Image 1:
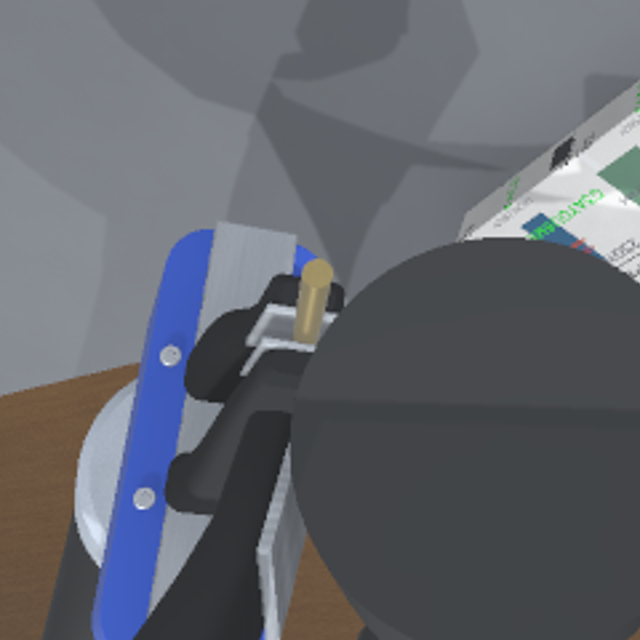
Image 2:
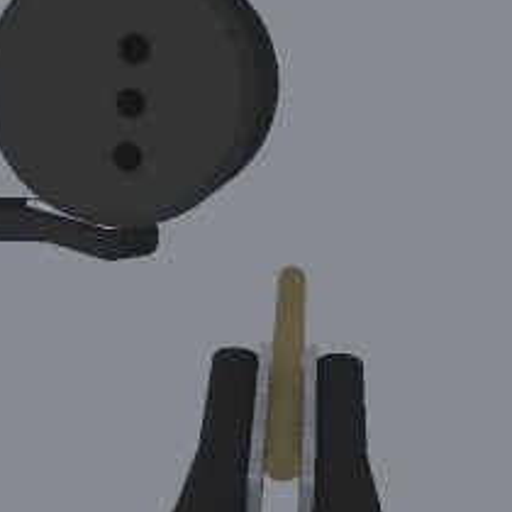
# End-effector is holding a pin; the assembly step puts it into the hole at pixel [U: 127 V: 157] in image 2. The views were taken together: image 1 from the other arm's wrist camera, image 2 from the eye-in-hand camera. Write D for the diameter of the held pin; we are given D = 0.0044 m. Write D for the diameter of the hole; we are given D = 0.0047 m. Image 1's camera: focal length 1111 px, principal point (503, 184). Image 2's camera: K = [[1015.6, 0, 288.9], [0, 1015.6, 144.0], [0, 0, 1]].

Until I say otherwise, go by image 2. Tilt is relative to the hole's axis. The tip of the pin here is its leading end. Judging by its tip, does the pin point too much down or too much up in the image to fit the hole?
up
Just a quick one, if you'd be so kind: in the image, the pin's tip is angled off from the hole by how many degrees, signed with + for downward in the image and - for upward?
-12°
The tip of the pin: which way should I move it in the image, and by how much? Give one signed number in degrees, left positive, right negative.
-5°
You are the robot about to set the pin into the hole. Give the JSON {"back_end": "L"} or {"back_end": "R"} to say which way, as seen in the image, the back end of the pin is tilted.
{"back_end": "R"}
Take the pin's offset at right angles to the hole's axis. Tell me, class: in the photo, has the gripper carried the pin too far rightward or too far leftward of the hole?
It has carried it too far rightward.
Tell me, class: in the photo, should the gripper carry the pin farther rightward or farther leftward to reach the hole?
It should carry it farther leftward.
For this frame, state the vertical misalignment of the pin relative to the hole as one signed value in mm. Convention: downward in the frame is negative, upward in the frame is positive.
-18.9 mm
